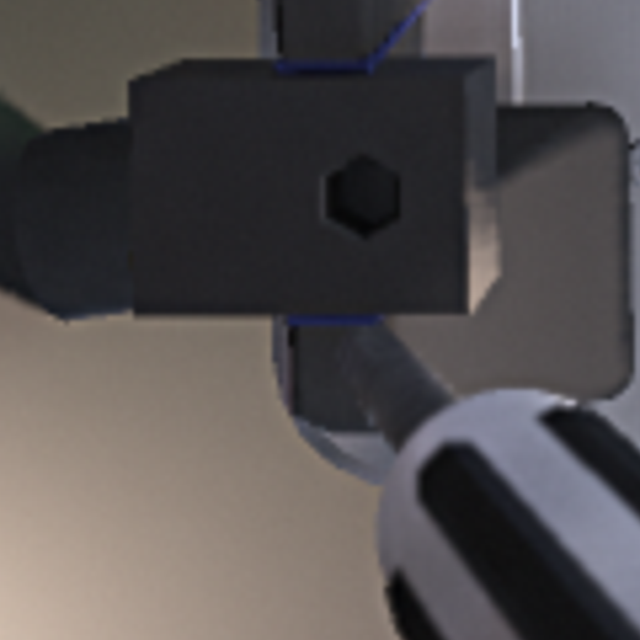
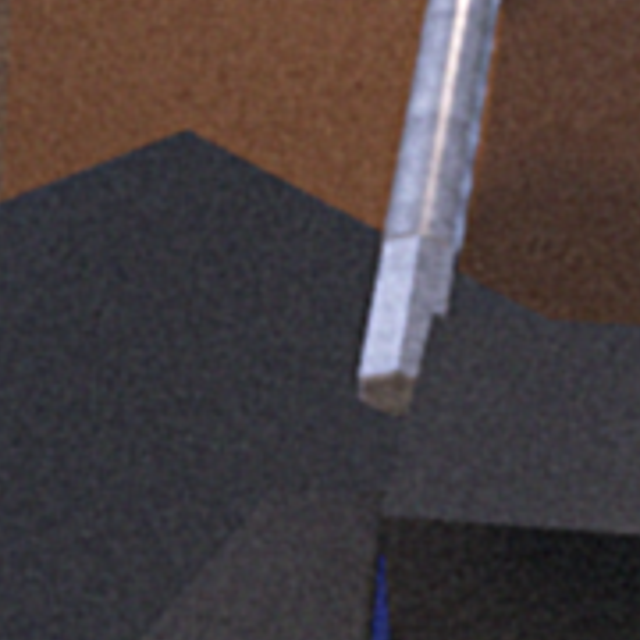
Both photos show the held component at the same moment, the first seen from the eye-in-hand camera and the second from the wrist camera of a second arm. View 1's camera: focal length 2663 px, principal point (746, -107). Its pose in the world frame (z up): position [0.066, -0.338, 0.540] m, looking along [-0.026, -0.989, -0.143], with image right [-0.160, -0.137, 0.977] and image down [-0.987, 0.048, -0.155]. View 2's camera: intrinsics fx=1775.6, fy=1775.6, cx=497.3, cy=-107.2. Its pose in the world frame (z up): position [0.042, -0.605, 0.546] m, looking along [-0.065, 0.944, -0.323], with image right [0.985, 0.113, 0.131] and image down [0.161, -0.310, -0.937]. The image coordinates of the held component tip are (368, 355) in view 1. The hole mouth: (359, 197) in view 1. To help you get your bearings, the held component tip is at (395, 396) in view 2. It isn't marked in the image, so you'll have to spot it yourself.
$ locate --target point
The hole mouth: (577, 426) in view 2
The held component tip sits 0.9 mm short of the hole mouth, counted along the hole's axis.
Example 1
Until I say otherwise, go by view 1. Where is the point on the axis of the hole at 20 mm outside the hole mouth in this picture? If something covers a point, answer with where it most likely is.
(302, 244)
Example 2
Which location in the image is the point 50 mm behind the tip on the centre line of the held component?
(524, 541)
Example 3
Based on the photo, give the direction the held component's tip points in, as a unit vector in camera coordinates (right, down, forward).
[-0.30, -0.02, 0.95]
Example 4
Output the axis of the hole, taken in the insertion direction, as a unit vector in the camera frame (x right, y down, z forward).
[0.03, -0.03, 1.00]
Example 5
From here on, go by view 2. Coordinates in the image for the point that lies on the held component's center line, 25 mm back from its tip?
(450, 78)
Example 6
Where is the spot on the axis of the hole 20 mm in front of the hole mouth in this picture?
(602, 228)
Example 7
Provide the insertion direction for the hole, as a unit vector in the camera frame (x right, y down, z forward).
[-0.13, 0.41, -0.90]
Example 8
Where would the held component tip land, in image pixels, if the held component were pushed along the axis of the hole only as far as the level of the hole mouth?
(392, 406)
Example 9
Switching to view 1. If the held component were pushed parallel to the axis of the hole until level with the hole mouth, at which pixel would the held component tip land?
(370, 353)
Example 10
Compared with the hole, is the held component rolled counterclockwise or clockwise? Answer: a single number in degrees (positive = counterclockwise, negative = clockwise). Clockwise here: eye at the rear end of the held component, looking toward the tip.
-23
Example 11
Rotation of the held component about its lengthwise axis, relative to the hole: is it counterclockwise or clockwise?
Clockwise
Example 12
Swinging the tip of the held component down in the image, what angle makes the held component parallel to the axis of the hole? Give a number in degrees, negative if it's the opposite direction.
0
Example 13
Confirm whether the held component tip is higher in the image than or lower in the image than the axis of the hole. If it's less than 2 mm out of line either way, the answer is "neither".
Lower
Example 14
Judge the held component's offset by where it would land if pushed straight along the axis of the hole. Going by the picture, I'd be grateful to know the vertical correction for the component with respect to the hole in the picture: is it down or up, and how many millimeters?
Up, 11 mm
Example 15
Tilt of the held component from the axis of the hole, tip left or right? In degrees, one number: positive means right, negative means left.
-19
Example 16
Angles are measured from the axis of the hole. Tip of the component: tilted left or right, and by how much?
Left by 19°
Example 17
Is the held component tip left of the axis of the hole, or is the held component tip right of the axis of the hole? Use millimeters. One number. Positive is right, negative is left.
1
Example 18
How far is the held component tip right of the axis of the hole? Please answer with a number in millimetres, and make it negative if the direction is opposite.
1
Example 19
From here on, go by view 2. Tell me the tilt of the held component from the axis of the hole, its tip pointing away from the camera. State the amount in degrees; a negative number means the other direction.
19
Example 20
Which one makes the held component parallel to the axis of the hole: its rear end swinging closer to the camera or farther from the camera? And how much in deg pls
Farther, 19°
